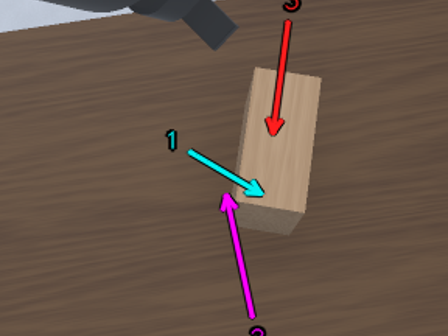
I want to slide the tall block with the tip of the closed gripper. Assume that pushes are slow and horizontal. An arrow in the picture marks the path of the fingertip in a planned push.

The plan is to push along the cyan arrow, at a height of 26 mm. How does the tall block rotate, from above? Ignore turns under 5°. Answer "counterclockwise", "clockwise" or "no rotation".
counterclockwise
